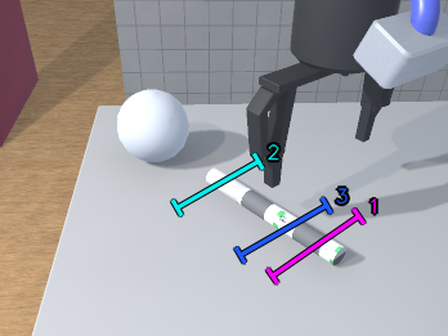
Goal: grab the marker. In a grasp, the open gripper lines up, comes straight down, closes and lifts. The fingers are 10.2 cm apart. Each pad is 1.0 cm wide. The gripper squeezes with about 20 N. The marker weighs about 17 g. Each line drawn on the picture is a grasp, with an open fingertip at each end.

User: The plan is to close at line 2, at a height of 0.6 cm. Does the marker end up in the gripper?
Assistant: Yes
